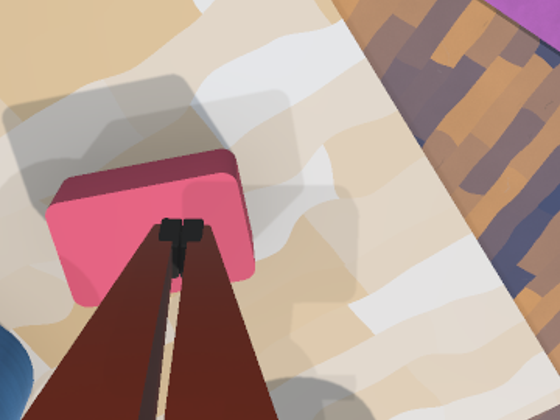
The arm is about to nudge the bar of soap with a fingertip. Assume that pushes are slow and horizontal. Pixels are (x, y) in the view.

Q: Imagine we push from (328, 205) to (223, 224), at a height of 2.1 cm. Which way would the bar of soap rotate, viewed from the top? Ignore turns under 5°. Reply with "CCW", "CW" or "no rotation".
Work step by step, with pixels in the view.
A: In the view, it goes mostly left.
The center of mass is at (155, 227). Projected to the push's height, it's at (153, 237).
The push's line passes through the center of mass.
Pushing left, through the center of mass, slides it with almost no turn.
Answer: no rotation
